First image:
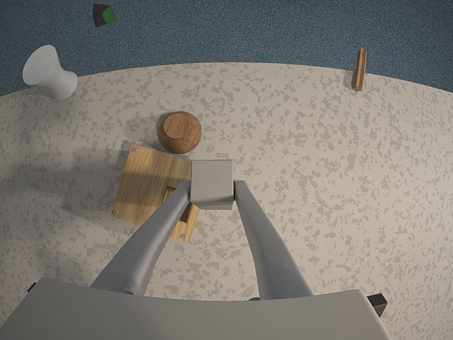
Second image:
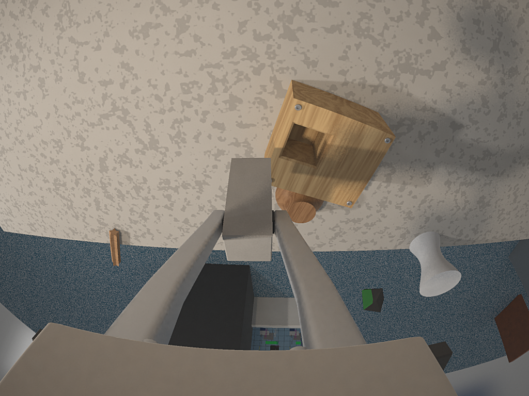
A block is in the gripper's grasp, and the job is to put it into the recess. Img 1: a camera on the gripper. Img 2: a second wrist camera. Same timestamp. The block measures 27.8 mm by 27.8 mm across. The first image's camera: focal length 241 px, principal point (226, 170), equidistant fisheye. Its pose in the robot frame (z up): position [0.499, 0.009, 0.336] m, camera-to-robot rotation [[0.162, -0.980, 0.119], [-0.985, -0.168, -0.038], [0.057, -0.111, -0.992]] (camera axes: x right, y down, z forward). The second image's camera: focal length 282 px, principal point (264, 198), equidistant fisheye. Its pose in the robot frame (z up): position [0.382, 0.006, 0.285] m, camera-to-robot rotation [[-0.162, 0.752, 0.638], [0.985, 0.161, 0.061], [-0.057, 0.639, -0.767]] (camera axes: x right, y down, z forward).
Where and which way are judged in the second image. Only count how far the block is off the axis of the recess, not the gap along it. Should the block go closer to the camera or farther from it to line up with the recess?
Closer
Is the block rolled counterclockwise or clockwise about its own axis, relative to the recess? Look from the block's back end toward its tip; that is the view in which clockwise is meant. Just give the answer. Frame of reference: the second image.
counterclockwise
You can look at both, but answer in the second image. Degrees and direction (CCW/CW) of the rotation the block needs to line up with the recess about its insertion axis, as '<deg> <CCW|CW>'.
16.6 CW
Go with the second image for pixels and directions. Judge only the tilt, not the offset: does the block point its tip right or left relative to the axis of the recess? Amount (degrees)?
3.2 degrees left
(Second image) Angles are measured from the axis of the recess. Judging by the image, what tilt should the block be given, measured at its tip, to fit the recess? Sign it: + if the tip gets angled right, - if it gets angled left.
3.2°
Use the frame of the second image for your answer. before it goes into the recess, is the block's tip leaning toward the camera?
yes
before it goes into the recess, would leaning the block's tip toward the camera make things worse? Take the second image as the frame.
yes
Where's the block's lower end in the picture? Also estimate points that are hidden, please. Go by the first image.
(216, 194)
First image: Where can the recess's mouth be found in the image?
(176, 204)
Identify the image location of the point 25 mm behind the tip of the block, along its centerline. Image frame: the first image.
(214, 190)
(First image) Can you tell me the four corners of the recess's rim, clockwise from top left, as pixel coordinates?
(166, 185), (194, 194), (185, 223), (157, 213)
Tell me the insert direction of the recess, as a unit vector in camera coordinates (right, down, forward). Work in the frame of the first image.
[-0.06, 0.11, 0.99]
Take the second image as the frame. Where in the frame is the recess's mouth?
(305, 146)
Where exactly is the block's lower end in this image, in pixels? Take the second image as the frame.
(251, 171)
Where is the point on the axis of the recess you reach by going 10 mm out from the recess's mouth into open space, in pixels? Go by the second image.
(306, 153)
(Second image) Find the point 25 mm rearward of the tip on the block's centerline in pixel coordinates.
(250, 196)
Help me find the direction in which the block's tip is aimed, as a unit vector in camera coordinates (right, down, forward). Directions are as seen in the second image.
[0.00, -0.73, 0.68]
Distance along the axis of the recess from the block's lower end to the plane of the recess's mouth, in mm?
23.6 mm
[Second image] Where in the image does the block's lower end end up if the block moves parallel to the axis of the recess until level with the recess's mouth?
(254, 155)
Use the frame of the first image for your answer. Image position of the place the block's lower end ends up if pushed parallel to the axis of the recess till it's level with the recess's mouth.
(215, 195)
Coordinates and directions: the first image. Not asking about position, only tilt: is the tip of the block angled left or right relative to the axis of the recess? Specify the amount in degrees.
3.2 degrees right
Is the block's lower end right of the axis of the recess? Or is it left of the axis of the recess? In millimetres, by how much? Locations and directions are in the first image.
40.8 mm right
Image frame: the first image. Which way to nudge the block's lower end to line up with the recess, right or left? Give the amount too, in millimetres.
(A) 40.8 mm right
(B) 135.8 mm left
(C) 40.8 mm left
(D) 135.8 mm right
C
